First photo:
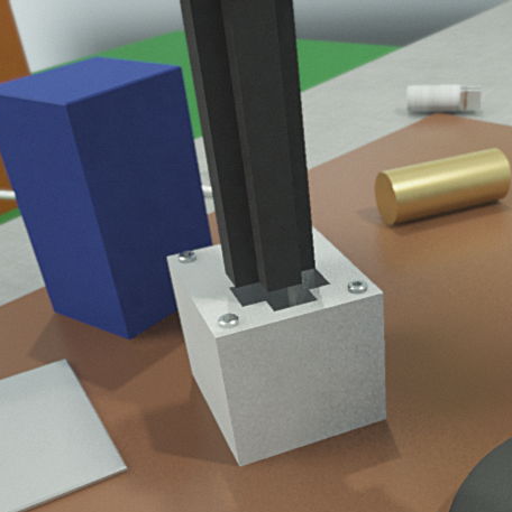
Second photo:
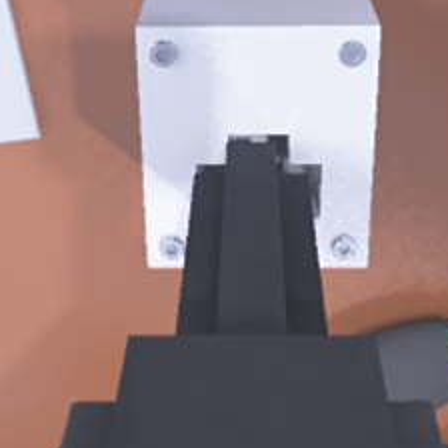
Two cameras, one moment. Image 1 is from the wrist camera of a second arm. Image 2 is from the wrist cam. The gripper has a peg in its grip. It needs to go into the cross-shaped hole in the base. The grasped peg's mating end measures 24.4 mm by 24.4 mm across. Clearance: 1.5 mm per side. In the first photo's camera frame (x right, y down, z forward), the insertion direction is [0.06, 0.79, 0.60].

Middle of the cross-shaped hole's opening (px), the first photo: [279, 285]
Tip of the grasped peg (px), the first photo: [270, 270]
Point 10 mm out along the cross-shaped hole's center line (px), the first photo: [275, 254]
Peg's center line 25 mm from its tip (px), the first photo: [260, 187]
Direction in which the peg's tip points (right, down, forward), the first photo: [0.06, 0.79, 0.60]
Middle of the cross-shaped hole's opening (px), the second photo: [259, 191]
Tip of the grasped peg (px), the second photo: [251, 194]
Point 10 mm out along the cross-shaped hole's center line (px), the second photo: [259, 212]
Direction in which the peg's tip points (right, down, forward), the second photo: [0.00, -0.46, 0.89]
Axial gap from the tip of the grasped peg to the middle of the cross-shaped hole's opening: 5 mm
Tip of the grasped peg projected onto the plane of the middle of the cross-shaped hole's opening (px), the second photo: [251, 185]
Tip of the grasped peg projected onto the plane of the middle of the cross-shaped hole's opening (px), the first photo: [272, 285]
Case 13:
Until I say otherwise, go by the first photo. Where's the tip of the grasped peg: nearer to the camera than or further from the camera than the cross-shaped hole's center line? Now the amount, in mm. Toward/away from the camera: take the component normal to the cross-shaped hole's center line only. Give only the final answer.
1 mm further
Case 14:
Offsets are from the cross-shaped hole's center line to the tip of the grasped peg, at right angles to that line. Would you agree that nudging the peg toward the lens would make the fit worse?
No
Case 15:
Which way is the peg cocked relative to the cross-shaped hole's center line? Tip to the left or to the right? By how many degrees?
0°
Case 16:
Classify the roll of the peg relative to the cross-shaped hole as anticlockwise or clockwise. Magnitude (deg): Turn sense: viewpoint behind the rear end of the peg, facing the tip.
0°
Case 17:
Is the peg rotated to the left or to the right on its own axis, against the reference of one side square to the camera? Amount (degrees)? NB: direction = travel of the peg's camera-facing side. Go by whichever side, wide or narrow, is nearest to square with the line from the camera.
16° right
